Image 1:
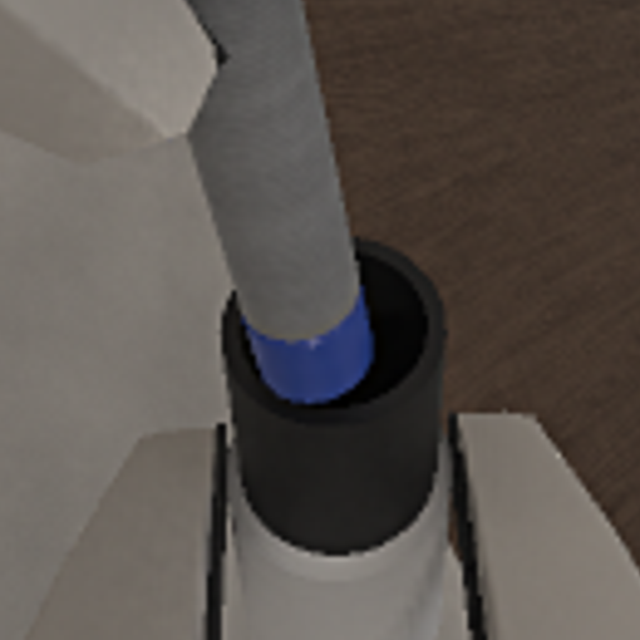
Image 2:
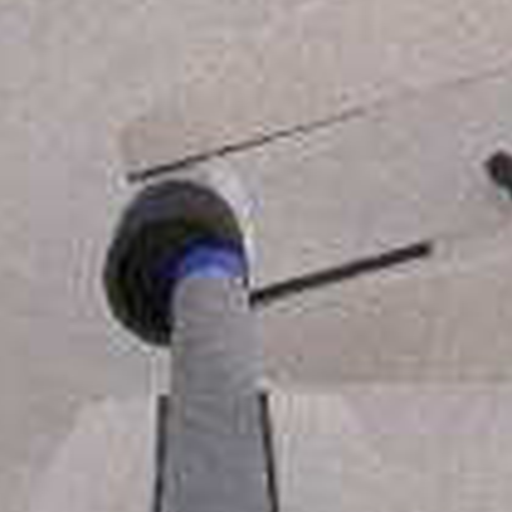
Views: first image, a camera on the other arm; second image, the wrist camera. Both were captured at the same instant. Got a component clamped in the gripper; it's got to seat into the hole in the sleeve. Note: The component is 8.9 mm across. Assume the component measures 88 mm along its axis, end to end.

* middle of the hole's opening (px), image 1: (334, 325)
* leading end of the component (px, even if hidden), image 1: (317, 359)
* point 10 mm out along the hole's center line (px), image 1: (331, 248)
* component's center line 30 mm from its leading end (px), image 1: (244, 79)
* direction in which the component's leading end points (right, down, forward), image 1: [0.11, 0.74, 0.66]
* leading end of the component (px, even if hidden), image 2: (210, 279)
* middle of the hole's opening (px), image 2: (176, 276)
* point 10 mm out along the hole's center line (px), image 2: (174, 295)
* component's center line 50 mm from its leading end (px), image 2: (215, 482)
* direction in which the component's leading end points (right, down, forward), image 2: [-0.05, -0.16, 0.99]
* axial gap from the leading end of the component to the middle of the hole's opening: 1.5 mm
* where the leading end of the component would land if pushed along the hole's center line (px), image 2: (210, 276)
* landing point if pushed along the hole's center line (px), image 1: (318, 370)
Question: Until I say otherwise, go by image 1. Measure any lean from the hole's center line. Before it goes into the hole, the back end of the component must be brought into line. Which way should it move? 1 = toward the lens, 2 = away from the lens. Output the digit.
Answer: 1
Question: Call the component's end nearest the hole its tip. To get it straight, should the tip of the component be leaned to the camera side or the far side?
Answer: Lean it 2° to the far side.
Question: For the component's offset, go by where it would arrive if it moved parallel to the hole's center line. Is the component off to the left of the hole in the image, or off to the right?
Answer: It's off to the left.
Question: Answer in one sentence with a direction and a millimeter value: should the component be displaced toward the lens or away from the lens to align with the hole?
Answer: It should be displaced 4.2 mm away from the lens.
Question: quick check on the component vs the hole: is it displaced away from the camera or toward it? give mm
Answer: toward the camera, 4.2 mm
